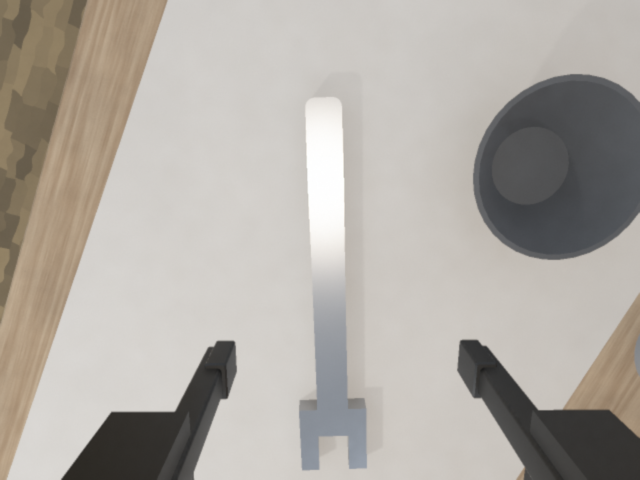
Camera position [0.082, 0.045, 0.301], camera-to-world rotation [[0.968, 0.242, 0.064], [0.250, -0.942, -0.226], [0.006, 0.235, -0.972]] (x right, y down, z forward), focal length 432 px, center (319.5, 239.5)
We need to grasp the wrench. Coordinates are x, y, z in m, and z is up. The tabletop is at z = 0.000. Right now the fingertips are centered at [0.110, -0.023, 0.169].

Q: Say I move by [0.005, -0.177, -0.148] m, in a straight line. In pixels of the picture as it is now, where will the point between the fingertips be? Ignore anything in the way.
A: [279, 464]

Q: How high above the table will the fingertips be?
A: 0.020 m

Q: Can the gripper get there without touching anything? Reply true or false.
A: true
